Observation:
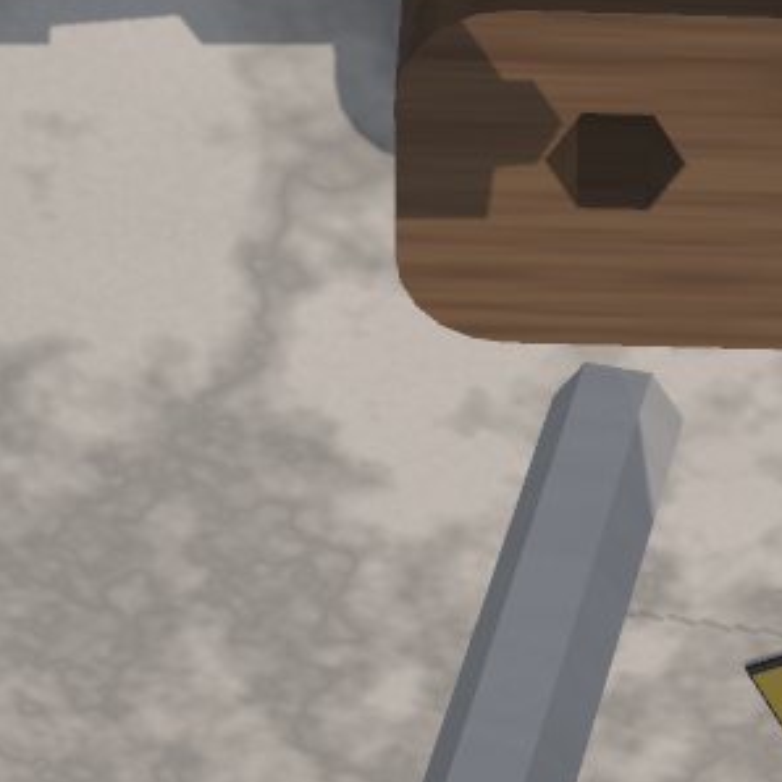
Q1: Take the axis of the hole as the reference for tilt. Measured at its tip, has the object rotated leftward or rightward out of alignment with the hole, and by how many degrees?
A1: Rightward, 14°

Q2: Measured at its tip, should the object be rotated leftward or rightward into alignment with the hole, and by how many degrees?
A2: Leftward, 14°

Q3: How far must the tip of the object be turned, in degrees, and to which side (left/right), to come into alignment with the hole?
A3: 14 degrees, left

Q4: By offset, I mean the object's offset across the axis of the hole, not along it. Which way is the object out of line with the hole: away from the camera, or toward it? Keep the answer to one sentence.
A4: It is out of line toward the camera.

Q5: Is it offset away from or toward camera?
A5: Toward

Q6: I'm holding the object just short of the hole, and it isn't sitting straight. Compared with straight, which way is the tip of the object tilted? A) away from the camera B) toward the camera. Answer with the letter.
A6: B
